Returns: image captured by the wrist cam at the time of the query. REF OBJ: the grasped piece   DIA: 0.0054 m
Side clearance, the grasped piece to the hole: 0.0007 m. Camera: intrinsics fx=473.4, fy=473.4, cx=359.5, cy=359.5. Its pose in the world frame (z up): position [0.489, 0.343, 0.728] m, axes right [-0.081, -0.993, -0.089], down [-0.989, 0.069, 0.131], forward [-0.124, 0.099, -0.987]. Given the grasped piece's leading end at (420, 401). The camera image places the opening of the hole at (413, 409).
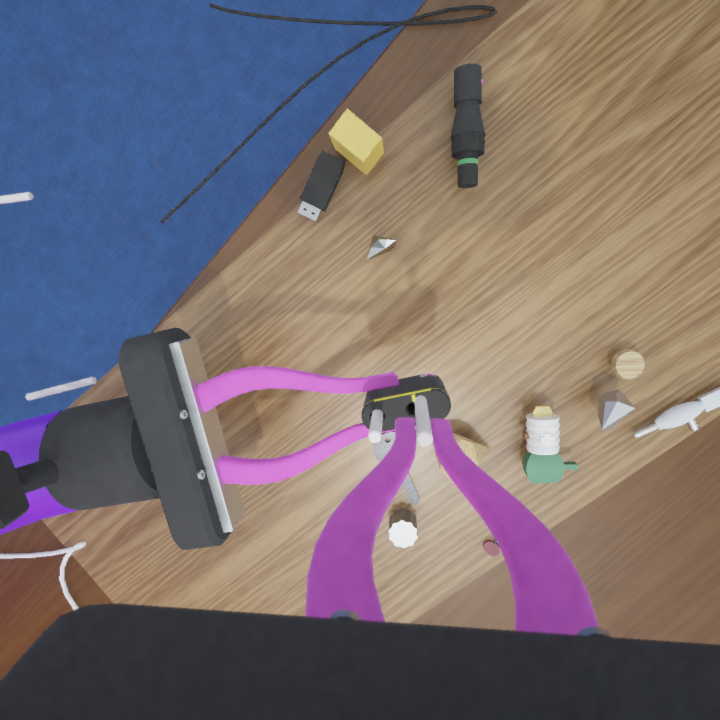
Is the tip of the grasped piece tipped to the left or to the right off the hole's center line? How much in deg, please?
right, 1°
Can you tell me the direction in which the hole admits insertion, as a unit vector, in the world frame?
[0.04, 0.01, -1.00]
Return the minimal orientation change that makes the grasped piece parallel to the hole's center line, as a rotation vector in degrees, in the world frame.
[1, -2, 0]
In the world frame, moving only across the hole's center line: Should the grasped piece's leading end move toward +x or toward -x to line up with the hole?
-x
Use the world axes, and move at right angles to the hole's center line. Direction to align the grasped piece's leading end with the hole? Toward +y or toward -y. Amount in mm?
+y, 3 mm
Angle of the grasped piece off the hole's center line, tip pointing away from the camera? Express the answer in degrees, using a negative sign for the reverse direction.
2
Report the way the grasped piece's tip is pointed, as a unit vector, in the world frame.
[0.00, -0.01, -1.00]
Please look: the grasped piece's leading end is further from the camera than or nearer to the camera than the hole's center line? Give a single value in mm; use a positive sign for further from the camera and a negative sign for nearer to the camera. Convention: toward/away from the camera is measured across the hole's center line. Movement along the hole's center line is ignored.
-6
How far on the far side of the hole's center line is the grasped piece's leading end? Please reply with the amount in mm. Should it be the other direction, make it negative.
-6
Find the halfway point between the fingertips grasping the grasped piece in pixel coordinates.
(422, 421)
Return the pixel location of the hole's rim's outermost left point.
(406, 410)
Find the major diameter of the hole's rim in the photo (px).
14 px
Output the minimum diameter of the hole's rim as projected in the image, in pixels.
14 px
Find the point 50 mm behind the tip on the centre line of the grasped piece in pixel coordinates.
(424, 433)
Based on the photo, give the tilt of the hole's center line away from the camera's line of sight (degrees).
16°
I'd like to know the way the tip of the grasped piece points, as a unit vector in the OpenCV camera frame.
[0.10, -0.14, 0.99]
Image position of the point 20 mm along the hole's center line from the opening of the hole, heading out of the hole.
(415, 422)
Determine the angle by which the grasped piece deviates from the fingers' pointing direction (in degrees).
8°
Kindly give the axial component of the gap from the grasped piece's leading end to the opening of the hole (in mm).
9 mm
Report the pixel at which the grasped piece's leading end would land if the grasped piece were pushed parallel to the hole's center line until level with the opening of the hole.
(419, 396)
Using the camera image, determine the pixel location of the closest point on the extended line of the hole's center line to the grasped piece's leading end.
(414, 414)
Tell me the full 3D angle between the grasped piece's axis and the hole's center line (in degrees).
3°
